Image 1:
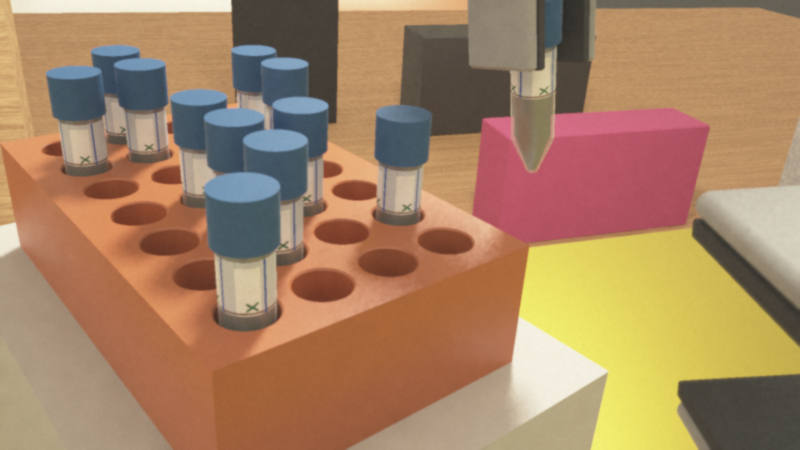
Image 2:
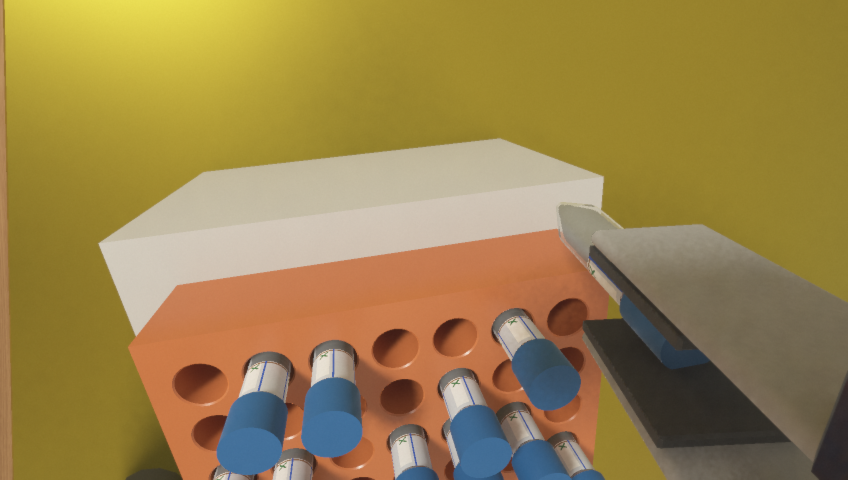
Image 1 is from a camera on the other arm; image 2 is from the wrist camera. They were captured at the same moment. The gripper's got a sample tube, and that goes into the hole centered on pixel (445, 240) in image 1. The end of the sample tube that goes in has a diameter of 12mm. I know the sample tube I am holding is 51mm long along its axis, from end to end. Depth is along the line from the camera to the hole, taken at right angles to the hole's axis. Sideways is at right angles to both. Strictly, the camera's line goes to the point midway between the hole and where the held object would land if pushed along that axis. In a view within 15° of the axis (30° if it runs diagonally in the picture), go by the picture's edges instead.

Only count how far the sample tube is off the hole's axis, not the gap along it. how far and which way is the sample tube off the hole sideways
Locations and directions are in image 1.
21 mm right
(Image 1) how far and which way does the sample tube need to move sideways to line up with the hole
21 mm left
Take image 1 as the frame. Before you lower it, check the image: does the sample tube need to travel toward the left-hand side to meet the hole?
Yes
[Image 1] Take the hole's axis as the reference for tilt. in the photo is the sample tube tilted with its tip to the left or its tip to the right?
right
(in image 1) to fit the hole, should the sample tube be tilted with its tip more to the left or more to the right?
left
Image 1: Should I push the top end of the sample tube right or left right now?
Right
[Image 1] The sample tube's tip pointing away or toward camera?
away
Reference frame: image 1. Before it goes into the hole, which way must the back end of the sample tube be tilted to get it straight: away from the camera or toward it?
The back end must be tilted 7° away from the camera.
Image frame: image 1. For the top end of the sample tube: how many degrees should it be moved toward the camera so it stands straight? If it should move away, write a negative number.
-7°
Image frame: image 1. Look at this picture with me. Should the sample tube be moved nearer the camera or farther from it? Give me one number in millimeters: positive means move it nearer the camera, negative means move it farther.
+37 mm
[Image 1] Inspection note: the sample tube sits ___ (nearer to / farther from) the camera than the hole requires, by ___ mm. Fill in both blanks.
Farther from, 37 mm
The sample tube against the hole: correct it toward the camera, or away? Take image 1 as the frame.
toward the camera
